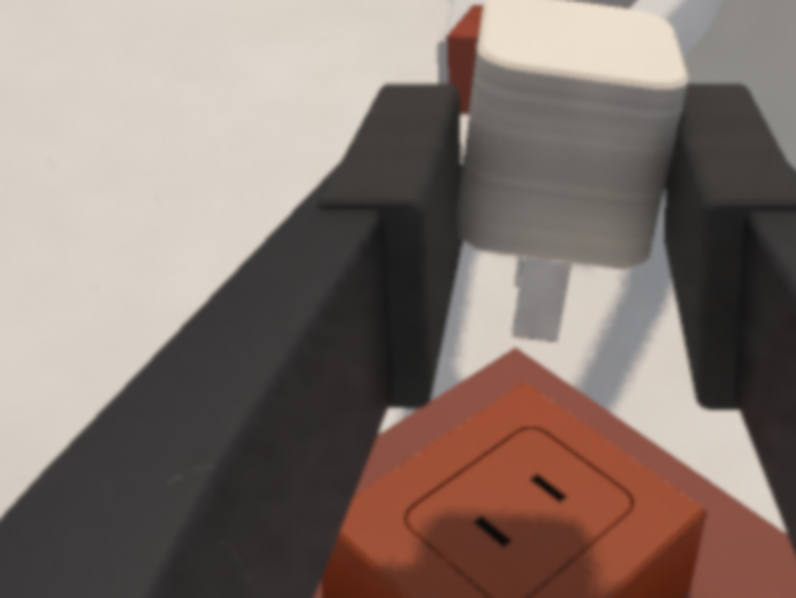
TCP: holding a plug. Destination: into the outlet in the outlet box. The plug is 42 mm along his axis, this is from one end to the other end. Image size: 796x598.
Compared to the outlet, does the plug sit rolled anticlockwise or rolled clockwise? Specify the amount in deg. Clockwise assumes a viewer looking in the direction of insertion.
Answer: Anticlockwise, 42°

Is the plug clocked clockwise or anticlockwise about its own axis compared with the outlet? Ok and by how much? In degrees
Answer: Anticlockwise, 42°

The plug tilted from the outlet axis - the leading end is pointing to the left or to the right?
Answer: Left

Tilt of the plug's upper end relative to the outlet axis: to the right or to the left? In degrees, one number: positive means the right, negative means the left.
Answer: 4

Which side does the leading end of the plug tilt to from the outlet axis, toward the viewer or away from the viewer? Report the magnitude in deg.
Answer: Toward, 6°

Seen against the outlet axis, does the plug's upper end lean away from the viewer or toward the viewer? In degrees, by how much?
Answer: Away, 6°

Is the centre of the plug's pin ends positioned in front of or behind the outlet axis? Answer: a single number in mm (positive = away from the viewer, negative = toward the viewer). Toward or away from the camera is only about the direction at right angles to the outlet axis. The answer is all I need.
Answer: 0.6

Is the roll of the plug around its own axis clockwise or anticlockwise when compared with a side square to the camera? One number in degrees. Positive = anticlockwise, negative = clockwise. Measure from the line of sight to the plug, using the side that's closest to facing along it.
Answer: 5

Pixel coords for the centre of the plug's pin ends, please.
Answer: [534, 312]

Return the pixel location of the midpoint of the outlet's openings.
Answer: [521, 509]

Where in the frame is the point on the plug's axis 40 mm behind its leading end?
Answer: [579, 48]

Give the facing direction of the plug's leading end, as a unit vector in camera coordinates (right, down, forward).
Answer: [-0.15, 0.89, 0.42]

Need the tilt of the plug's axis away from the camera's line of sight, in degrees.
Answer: 57°

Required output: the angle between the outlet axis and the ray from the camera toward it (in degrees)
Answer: 42°

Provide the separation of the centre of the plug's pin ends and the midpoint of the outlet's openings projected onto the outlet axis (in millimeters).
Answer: 39.0 mm

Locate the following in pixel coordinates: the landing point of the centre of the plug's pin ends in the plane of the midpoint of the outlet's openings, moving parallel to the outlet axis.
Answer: [517, 505]

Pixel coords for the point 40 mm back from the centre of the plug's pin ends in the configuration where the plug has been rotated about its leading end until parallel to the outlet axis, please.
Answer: [557, 58]

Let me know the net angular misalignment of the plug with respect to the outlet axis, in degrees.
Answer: 7°
